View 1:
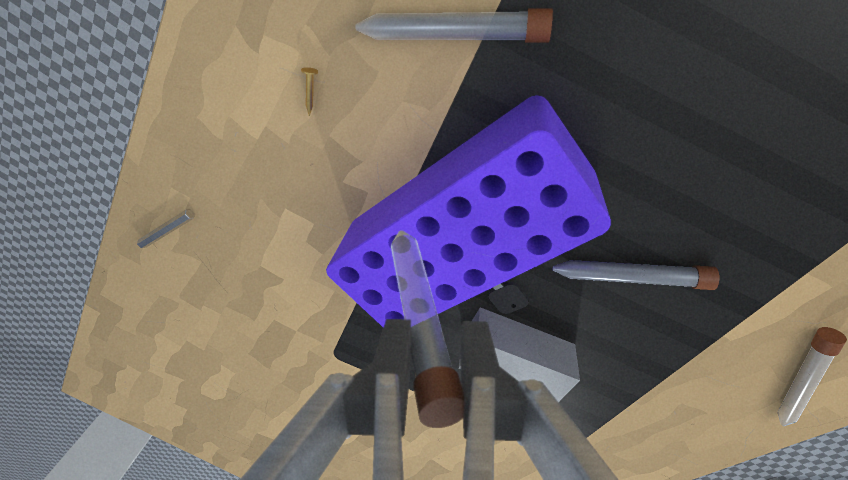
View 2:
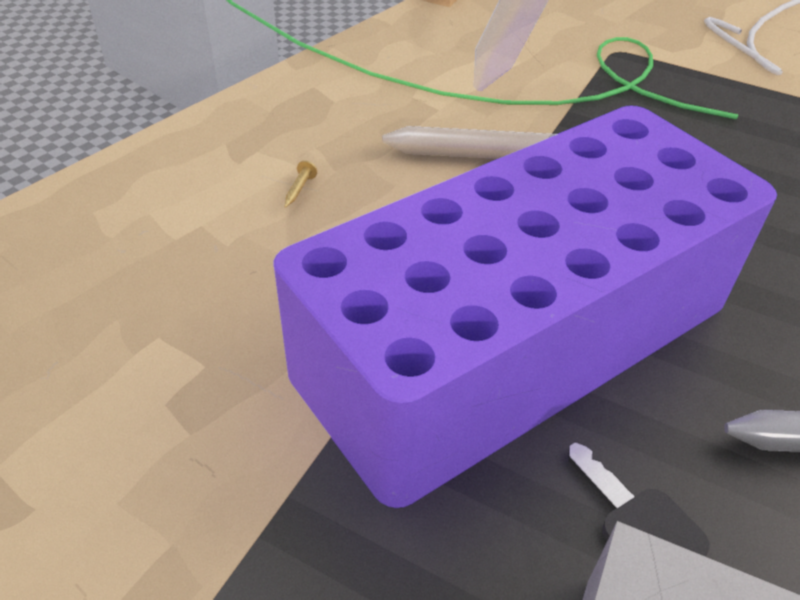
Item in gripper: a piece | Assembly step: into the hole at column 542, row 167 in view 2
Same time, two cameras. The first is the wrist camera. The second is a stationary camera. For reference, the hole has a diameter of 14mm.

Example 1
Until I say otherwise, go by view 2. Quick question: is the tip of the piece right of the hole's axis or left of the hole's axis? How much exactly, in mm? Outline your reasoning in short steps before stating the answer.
Tip at (478, 88), hole at (542, 167)
Gap along the axis ≈ 29.6 mm
Pushed straight in, it lands at (469, 162)
Its miss has a component of 72.9 px left
Scale that way ≈ 2.8 px/mm
Offset = 72.9 / 2.8 = 26.0 mm
Final answer: 26.0 mm left
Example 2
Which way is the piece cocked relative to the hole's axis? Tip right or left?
Left
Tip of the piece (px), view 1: (401, 232)
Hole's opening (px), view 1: (458, 207)
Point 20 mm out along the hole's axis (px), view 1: (454, 227)
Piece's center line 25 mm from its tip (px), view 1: (408, 262)
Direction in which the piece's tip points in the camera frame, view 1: [-0.17, -0.56, 0.81]
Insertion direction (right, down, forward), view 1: [0.17, -0.57, 0.80]
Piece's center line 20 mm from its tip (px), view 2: (505, 35)
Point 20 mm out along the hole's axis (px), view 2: (552, 118)
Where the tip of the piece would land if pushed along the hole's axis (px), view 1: (412, 203)
